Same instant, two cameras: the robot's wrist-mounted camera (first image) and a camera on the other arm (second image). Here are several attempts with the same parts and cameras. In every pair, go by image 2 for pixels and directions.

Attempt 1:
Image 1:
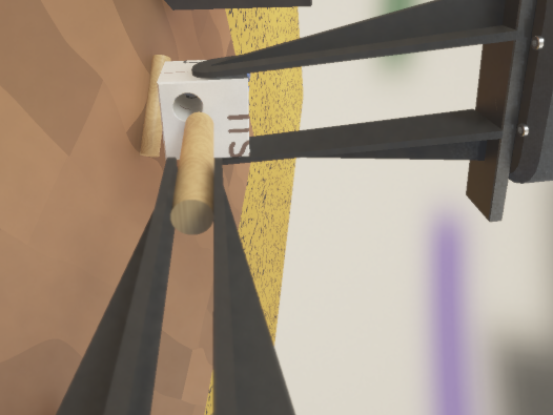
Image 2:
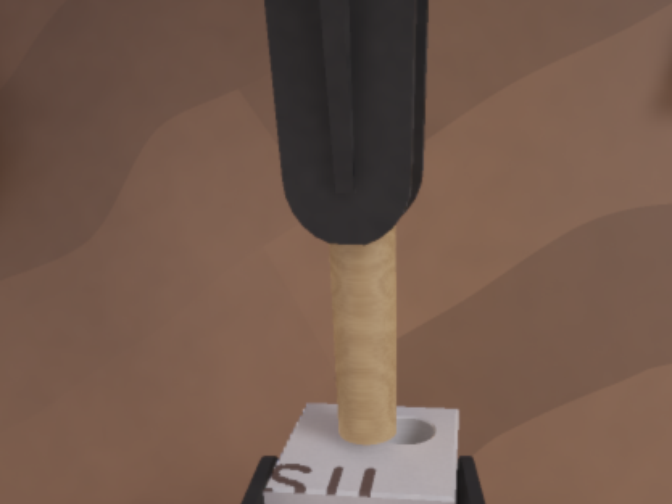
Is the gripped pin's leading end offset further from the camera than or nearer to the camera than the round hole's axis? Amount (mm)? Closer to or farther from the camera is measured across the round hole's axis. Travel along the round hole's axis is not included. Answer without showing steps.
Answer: Nearer, 3 mm
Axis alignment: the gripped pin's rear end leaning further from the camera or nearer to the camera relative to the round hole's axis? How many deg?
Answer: 0°
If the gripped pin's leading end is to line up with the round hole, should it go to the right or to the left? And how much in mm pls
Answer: Right, 8 mm
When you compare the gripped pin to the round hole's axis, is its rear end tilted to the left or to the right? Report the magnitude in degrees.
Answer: 0°
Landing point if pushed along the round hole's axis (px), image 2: (368, 438)

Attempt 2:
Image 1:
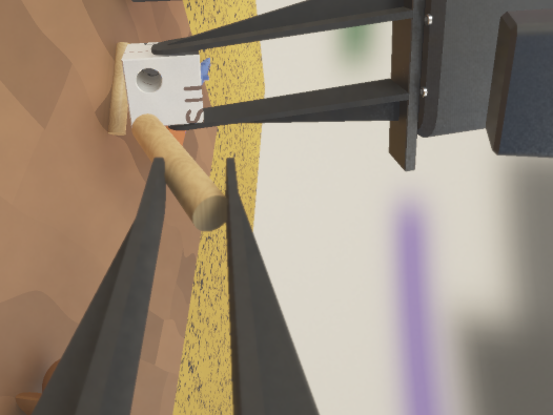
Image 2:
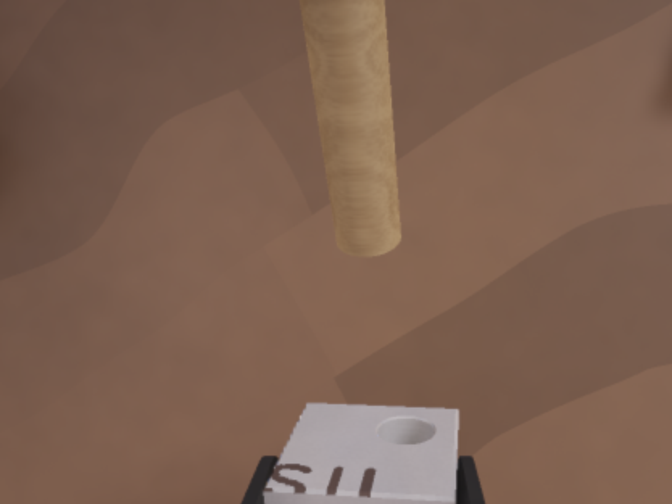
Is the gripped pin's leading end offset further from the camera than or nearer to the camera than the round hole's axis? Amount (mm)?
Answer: Further, 1 mm
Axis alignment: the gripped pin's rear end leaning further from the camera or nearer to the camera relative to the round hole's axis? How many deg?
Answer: Nearer, 19°
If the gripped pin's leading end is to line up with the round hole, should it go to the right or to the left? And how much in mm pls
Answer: Right, 7 mm
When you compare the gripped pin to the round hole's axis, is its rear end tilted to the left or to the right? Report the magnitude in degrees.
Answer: Left, 4°
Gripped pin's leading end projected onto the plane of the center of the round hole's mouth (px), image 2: (373, 428)

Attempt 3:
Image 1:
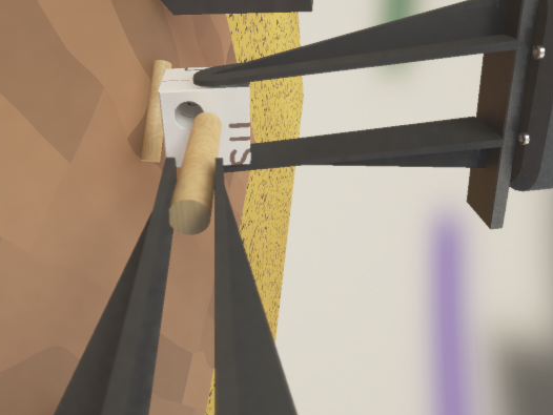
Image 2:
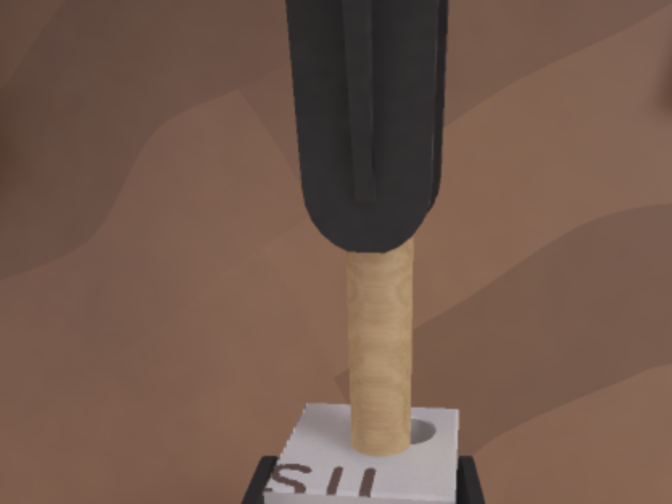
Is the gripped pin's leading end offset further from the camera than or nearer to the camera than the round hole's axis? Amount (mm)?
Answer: Nearer, 7 mm
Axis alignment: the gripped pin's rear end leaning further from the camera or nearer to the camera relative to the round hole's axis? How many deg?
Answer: Further, 4°
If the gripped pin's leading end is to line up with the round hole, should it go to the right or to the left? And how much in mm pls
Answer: Right, 5 mm
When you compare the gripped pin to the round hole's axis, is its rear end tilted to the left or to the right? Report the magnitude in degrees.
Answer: Right, 1°
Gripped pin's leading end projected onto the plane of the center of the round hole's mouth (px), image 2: (380, 445)

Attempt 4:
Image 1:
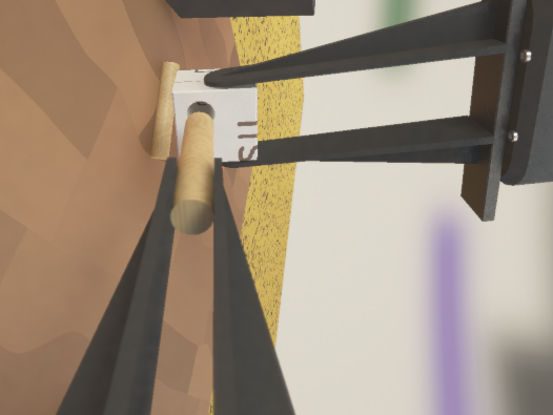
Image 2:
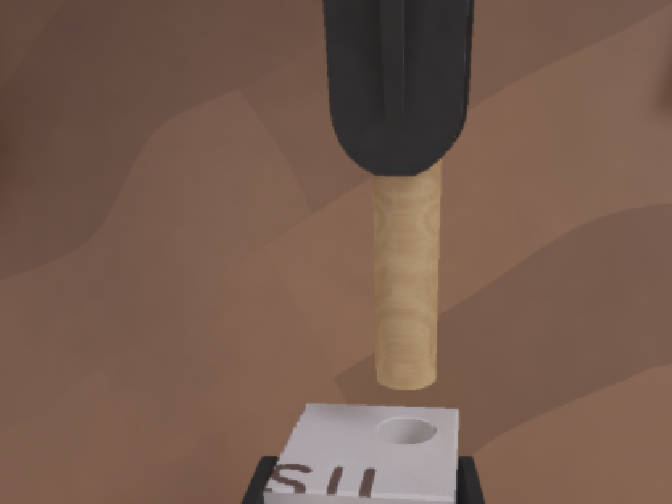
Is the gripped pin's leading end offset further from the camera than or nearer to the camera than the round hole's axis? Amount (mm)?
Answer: 0 mm
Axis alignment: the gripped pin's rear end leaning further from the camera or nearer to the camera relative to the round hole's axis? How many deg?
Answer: 0°
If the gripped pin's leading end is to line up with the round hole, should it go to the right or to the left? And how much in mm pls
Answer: 0 mm
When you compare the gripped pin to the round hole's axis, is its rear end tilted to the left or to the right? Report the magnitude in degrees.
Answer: 0°
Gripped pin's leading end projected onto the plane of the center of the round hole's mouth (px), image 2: (406, 429)

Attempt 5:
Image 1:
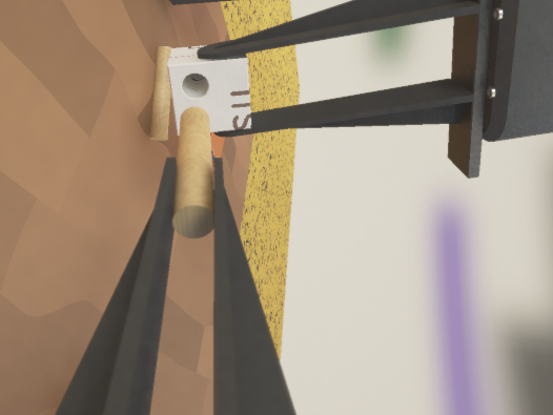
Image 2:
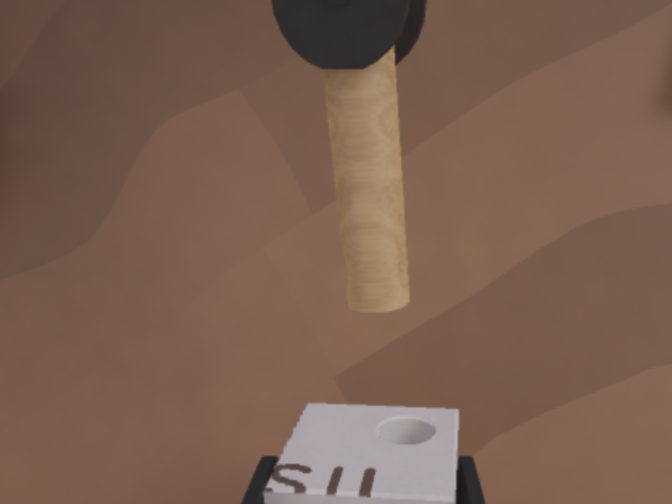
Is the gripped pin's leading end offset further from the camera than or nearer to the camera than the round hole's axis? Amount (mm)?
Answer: Further, 1 mm
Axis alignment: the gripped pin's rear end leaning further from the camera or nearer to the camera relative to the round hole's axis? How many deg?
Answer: 0°
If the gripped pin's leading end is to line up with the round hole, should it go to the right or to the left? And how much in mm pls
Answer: Right, 5 mm
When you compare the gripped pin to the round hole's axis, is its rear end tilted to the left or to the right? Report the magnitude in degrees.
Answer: Left, 4°
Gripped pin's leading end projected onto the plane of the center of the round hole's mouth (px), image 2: (381, 428)
